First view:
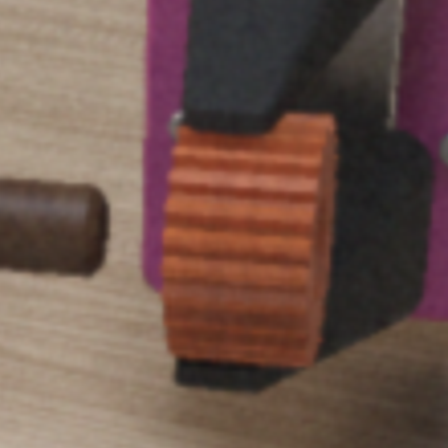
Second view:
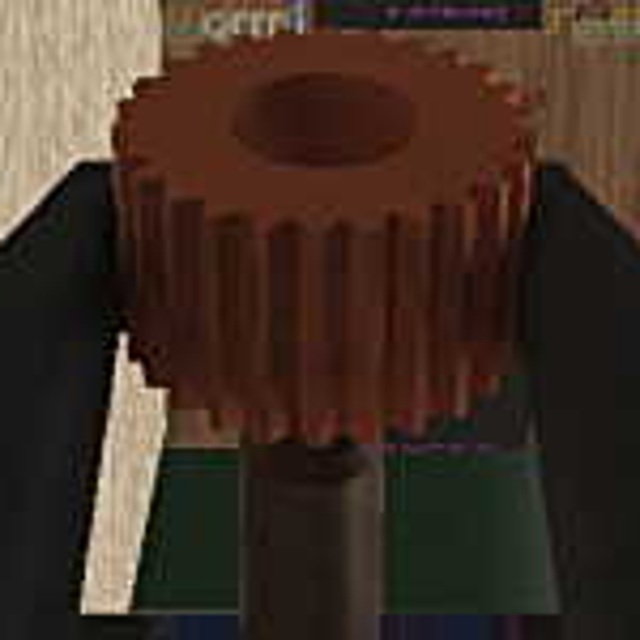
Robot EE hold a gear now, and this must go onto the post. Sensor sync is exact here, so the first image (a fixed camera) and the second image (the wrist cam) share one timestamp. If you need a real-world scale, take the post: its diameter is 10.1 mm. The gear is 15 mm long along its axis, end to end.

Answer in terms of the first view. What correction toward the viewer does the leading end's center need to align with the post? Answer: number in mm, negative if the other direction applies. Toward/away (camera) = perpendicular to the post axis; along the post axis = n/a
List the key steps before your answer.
The first view: leading end at (181, 232), post at (103, 232)
The second view: leading end at (322, 319), post at (311, 424)
Let g be the gap along the axis, d the offset away from the first view's camera, and s the offset downward in the first view
s ≈ -0.7 mm
In the first view it looks 8.5 mm out along the axis: 0.98 g + 0.18 d = 8.5
In the second view it looks 6.8 mm out along the axis: 0.79 g - 0.58 d + 0.21 s = 6.8
Solving: g = 8.7 mm, d = -0.1 mm
So: -0.1
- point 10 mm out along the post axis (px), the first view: (193, 240)
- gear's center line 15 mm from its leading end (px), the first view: (319, 243)
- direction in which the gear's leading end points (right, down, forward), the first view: [-0.99, -0.10, 0.12]
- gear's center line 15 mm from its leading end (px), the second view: (323, 121)
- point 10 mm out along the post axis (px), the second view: (311, 302)
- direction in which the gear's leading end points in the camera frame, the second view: [0.00, 0.90, 0.44]
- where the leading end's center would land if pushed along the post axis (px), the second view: (322, 424)
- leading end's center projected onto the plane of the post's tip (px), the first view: (103, 226)
